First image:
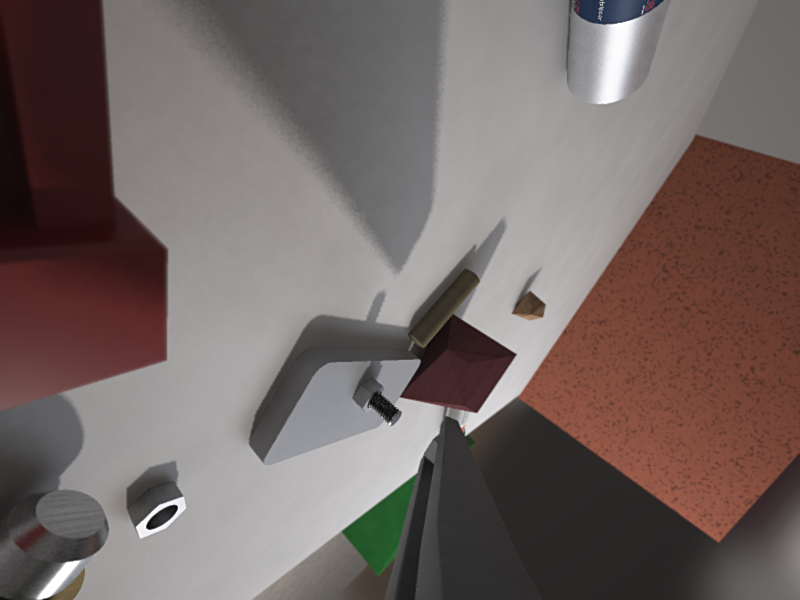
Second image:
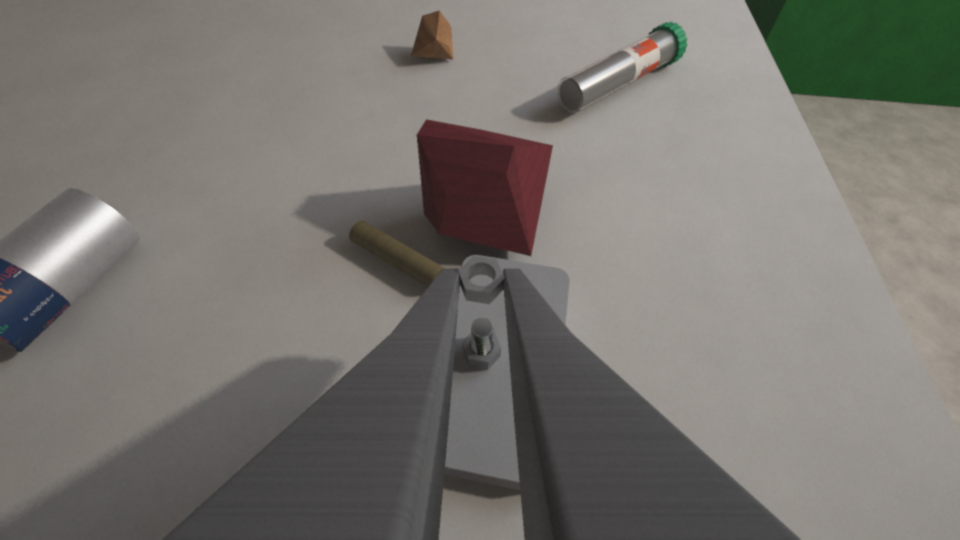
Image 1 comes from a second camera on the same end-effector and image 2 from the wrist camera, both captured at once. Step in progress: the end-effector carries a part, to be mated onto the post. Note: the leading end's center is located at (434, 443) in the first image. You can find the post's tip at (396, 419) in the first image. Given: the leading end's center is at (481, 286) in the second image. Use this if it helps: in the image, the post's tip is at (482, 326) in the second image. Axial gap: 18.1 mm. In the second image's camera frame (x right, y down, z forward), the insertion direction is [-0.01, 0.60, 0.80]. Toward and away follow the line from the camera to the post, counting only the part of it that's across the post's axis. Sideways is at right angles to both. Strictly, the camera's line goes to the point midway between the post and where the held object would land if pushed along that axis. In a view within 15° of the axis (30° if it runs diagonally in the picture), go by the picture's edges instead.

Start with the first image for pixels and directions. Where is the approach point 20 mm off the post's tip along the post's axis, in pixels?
(432, 451)

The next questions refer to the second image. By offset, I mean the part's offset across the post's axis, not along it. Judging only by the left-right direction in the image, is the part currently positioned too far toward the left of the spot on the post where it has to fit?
Yes

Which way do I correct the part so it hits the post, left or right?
right

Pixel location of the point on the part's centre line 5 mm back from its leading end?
(481, 277)

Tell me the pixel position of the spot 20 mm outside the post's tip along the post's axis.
(483, 294)

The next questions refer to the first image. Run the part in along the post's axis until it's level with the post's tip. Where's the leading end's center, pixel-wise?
(402, 415)

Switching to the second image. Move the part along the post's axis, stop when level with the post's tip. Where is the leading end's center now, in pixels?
(480, 315)

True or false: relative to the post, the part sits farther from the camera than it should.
True

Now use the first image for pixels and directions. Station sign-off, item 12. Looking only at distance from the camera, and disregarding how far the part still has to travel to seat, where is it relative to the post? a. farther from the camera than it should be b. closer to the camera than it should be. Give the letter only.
a

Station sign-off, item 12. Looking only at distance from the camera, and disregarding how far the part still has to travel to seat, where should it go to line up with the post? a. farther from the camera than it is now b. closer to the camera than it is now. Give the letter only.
b
